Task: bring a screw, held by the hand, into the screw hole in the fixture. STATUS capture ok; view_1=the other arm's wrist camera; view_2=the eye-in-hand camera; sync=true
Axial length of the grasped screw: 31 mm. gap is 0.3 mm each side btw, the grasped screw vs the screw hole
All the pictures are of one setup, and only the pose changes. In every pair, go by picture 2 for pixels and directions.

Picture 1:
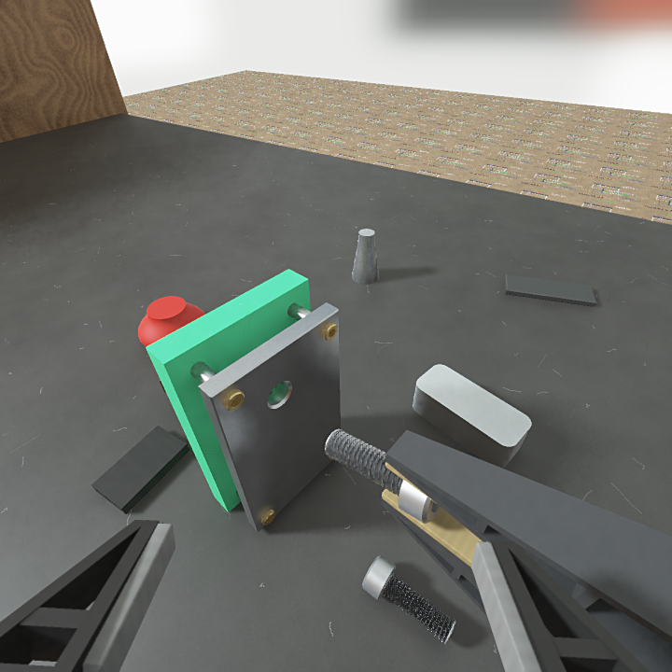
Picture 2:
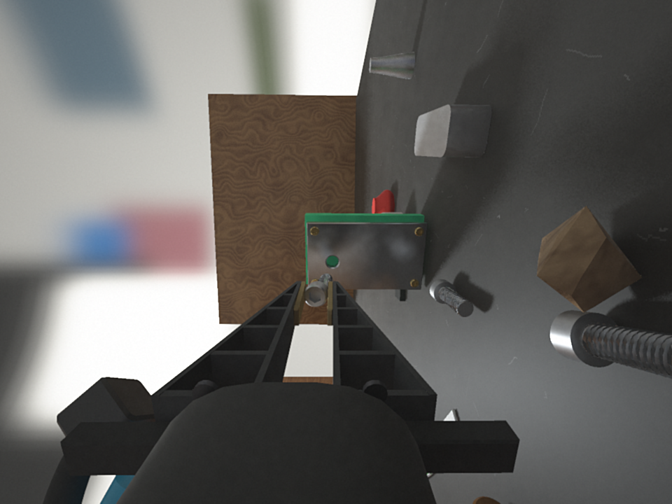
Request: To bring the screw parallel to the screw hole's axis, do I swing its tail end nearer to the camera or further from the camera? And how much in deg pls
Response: 4° further

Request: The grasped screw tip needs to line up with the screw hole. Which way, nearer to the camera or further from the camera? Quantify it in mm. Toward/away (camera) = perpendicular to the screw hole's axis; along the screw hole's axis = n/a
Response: 3.0 mm nearer

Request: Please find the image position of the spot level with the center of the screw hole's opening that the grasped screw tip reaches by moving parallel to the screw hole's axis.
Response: (327, 265)

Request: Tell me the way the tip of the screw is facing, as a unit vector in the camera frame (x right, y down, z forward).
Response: [0.17, -0.19, 0.97]

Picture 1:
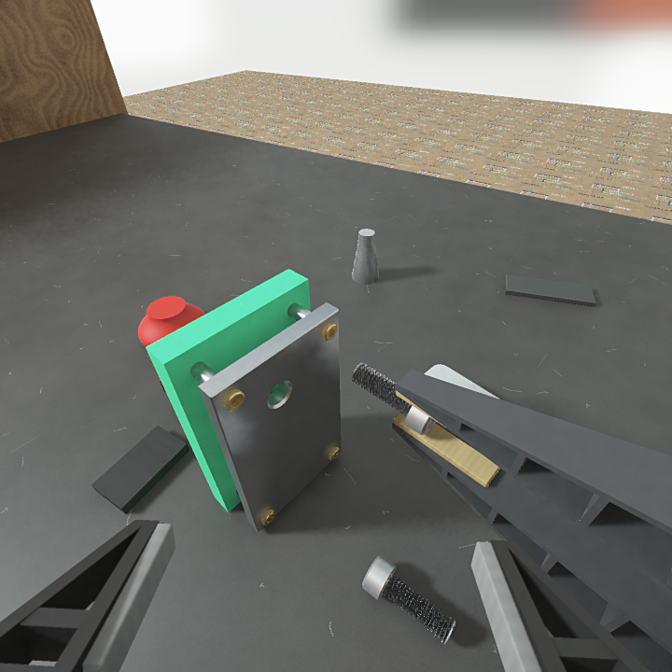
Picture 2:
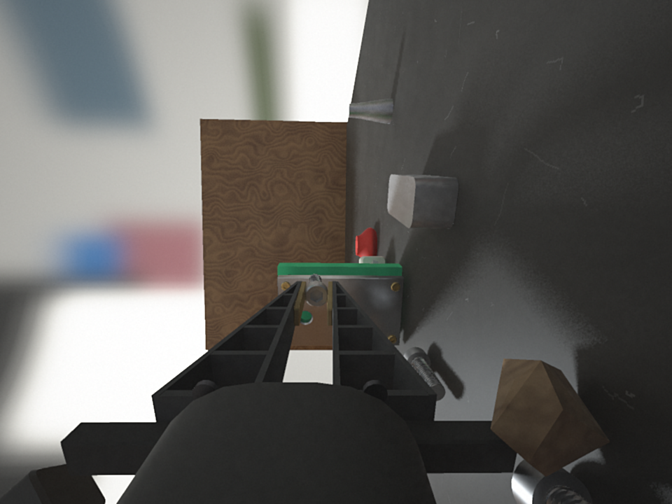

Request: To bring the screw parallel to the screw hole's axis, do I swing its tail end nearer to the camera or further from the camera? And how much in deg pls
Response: 4° further

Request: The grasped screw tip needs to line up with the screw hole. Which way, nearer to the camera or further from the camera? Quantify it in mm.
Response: 29.6 mm further

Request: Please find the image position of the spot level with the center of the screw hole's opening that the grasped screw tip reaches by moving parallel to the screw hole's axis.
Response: (315, 276)

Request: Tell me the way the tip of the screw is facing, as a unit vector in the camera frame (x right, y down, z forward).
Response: [-0.10, -0.17, 0.98]

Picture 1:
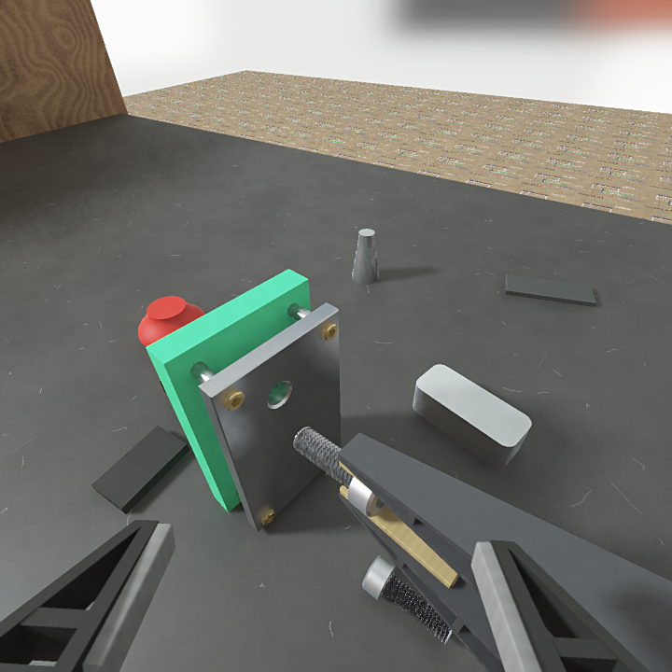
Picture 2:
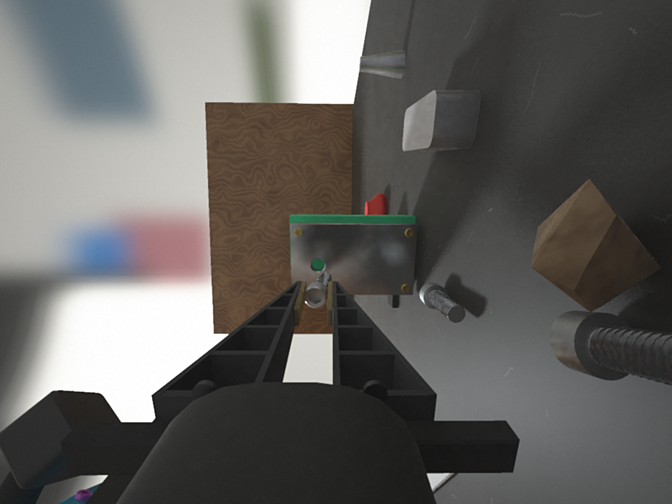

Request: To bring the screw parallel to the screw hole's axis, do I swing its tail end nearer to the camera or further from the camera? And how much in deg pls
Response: 2° nearer

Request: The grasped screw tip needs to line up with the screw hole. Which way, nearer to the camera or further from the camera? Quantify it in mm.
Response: 3.2 mm nearer

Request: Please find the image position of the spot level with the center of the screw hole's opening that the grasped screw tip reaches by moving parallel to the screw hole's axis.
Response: (326, 271)

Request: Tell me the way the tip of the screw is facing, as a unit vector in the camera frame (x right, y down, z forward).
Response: [0.15, -0.25, 0.96]

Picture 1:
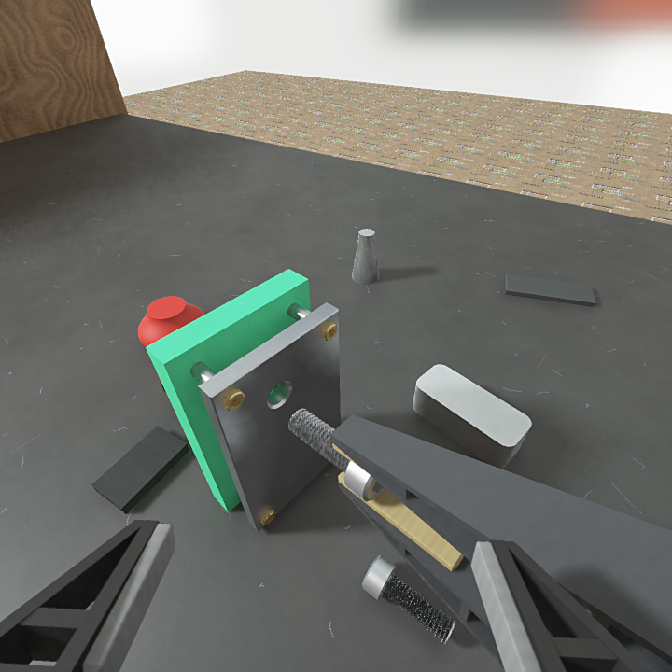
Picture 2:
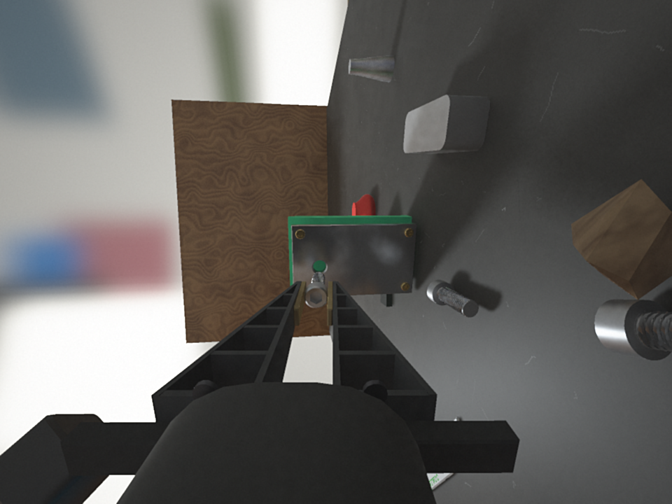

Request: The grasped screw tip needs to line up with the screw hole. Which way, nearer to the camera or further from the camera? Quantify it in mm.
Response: 3.0 mm nearer

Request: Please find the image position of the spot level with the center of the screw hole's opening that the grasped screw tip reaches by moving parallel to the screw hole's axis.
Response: (317, 271)

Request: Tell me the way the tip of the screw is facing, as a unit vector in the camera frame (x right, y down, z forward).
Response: [-0.01, -0.24, 0.97]

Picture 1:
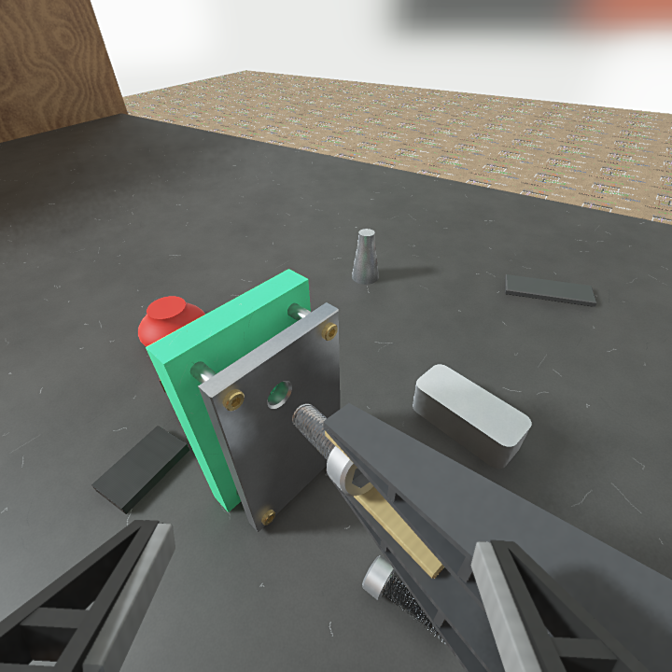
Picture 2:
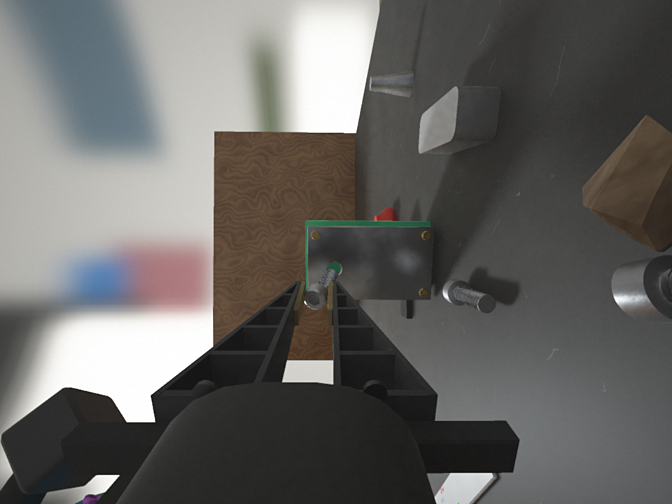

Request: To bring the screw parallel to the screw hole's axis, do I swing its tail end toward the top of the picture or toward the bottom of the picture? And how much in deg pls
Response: 13° up

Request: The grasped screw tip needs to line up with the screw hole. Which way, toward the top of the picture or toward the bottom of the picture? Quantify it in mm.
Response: 1.2 mm up

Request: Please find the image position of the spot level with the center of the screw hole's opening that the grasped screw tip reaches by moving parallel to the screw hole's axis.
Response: (332, 270)

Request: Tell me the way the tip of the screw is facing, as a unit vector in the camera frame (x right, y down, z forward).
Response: [0.30, -0.35, 0.89]

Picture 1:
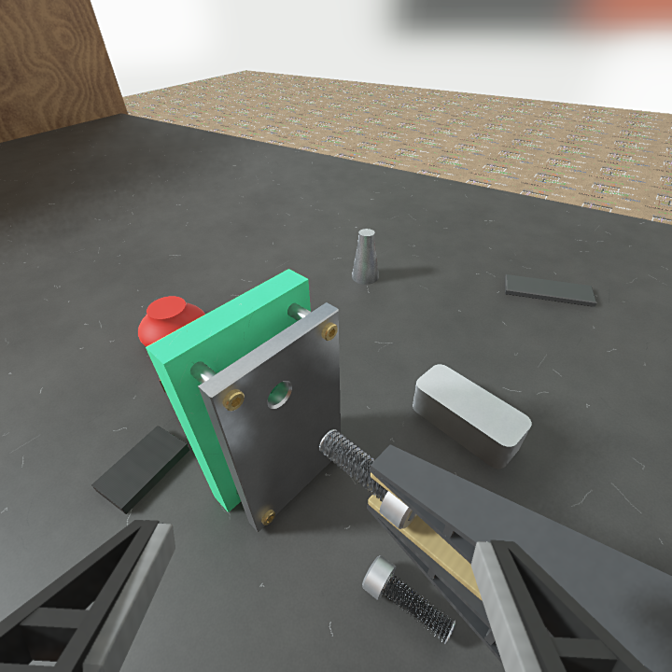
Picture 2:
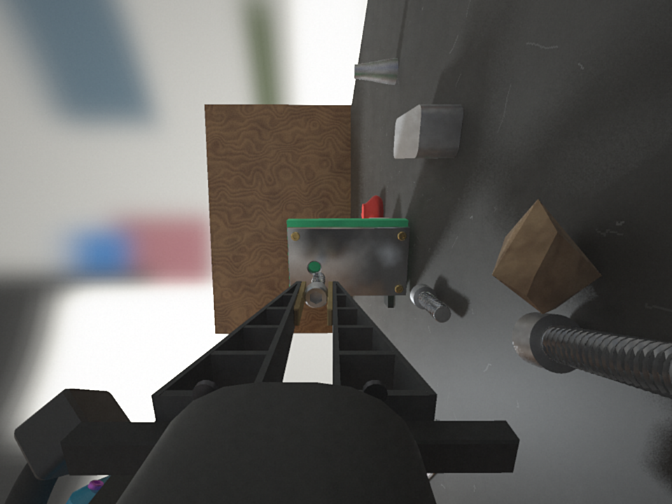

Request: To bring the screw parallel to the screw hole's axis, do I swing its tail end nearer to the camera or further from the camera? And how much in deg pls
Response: 0°

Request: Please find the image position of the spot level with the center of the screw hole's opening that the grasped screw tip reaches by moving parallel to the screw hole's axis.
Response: (320, 267)

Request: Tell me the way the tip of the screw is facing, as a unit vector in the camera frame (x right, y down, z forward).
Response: [-0.01, -0.24, 0.97]
